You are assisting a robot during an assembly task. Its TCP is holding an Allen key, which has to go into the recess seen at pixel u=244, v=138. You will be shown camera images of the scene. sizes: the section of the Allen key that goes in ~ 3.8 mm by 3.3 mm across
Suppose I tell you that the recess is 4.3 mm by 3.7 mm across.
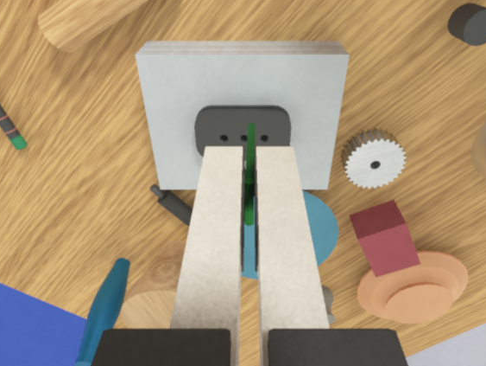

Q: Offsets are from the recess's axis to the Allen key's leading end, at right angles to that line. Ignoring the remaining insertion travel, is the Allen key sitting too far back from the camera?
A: No.
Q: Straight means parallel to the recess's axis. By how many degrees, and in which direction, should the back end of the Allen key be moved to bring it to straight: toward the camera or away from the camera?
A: 3°, away from the camera
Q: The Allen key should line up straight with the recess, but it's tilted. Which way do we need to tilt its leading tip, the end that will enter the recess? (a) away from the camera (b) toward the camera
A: b
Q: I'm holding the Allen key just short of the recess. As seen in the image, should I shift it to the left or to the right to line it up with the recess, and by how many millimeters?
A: To the left, 4 mm
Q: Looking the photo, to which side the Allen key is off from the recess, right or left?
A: Right
